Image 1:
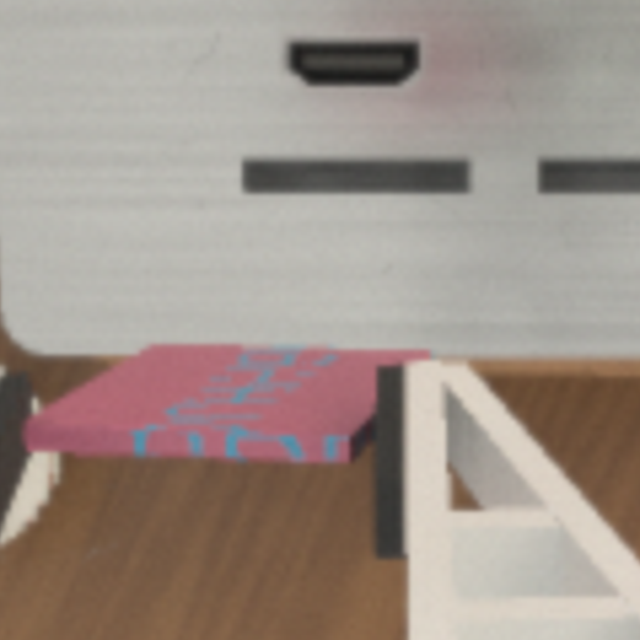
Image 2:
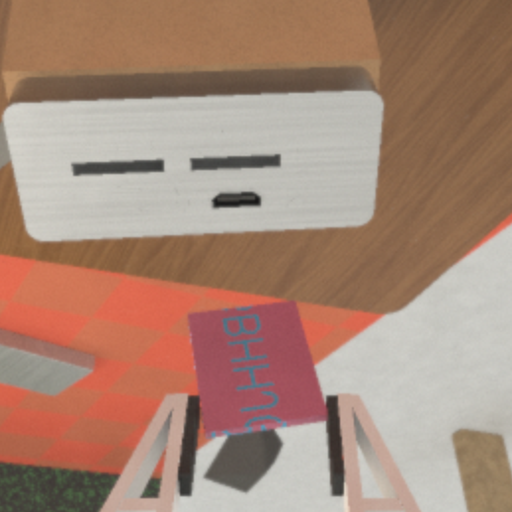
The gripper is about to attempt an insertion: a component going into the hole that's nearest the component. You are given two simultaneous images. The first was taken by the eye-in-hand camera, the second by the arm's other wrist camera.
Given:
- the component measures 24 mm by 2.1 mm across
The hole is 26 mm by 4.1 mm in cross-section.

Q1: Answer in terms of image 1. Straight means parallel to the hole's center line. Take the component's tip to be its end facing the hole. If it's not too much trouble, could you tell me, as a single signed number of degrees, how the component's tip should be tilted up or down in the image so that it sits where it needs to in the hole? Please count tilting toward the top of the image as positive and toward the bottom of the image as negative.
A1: +5°

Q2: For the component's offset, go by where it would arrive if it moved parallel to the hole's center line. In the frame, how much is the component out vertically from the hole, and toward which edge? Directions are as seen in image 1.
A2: 2 mm, toward the bottom edge

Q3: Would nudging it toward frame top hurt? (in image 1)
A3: No

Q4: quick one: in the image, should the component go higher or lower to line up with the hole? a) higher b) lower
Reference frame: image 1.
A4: a

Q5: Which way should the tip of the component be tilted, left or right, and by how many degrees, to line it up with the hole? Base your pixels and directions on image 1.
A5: Left, 6 degrees

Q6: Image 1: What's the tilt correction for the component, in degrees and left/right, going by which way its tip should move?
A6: 6° left

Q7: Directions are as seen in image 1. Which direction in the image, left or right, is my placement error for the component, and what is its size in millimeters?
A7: Right, 2 mm
